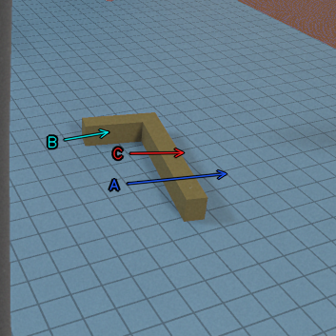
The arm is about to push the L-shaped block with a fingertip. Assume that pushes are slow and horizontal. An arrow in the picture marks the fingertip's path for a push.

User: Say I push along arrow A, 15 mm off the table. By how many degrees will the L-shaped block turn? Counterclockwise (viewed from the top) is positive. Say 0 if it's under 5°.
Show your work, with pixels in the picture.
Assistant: The push goes from [127, 183] to [225, 173].
In the picture, it goes mostly right.
The center of mass is at [151, 151].
The push's line passes below the center of mass.
Pushing right, below the center of mass, turns it counterclockwise.
Answer: 32
